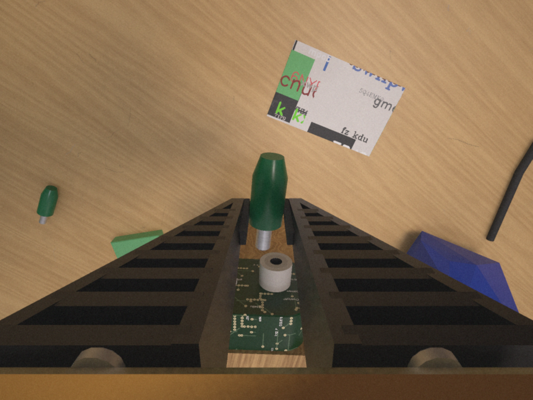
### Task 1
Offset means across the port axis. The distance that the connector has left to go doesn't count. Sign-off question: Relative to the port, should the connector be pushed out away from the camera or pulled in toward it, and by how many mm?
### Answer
Out away from the camera, 27 mm

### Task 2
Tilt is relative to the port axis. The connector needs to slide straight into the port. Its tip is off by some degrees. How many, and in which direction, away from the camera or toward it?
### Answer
2 degrees, away from the camera.

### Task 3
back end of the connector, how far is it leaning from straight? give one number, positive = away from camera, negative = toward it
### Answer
-2°

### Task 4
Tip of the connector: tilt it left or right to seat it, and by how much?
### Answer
Right by 3°

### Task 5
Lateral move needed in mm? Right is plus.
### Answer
6 mm

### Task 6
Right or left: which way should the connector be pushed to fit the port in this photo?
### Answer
It should be pushed to the right.
